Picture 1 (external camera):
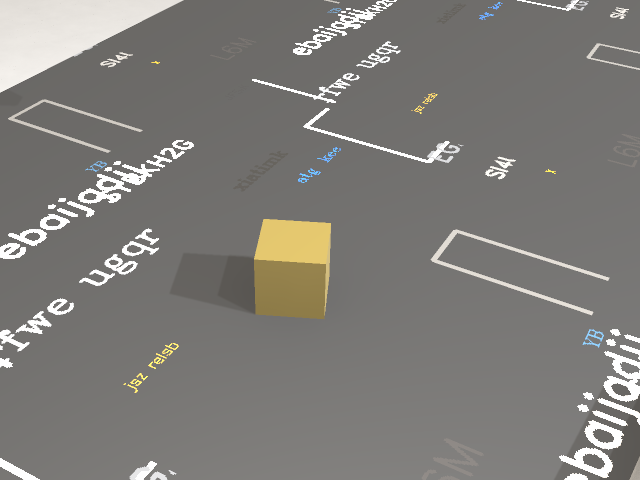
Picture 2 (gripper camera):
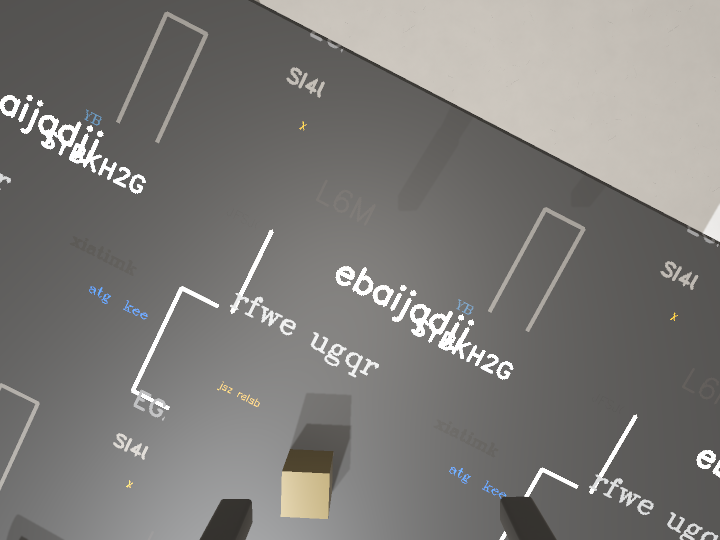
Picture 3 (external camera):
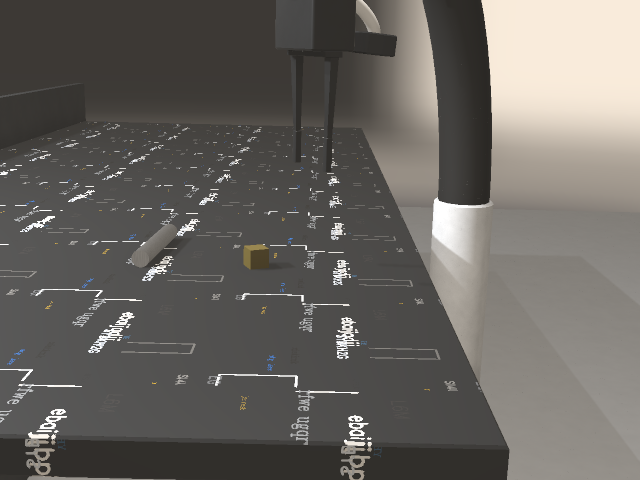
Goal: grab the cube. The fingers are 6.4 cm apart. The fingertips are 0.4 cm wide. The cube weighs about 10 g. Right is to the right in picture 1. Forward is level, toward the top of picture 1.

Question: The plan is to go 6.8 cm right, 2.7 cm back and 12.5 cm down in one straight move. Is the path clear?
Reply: No
